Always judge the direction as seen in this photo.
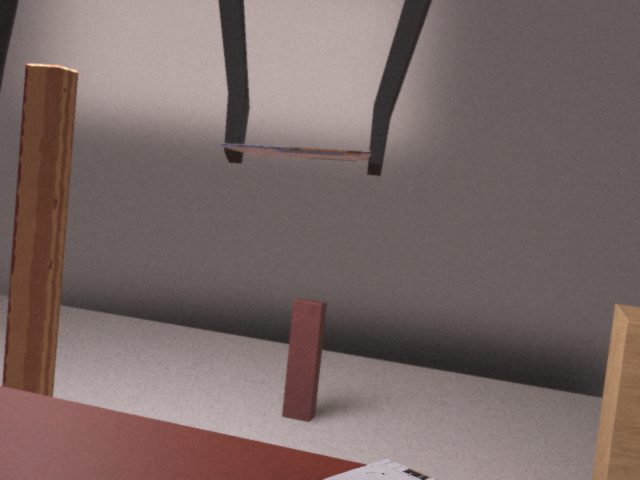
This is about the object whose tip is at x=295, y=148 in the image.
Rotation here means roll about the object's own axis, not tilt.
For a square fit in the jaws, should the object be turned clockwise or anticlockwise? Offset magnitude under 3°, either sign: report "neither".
neither
